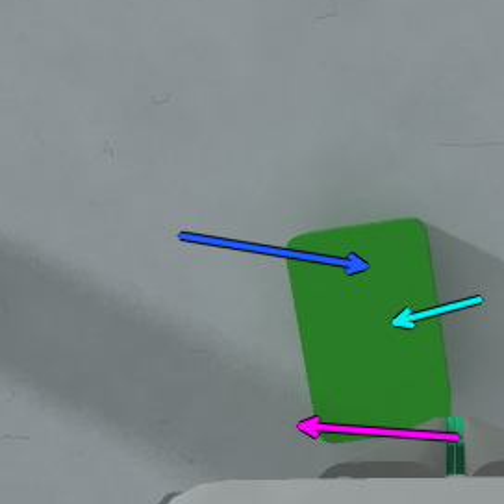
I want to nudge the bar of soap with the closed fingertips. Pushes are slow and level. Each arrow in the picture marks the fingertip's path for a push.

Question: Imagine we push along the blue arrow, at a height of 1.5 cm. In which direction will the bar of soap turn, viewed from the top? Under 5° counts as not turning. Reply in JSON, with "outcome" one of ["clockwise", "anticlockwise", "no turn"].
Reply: {"outcome": "clockwise"}
